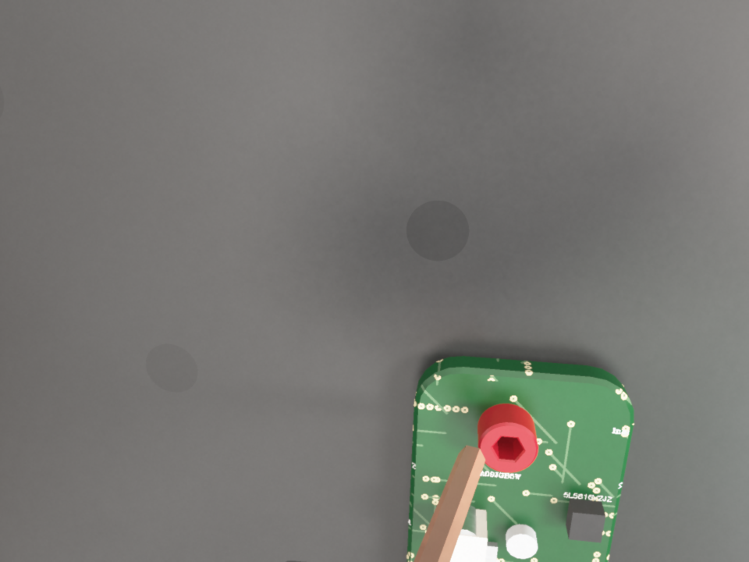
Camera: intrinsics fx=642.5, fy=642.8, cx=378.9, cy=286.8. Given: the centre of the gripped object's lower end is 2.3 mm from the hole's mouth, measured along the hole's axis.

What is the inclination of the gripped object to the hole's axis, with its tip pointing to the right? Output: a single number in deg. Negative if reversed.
13
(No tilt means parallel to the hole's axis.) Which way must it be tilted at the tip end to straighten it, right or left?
left
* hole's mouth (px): (508, 449)
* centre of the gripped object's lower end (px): (472, 455)
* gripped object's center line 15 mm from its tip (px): (448, 517)
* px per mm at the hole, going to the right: 6.2
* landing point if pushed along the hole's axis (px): (472, 447)
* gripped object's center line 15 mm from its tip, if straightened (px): (473, 519)
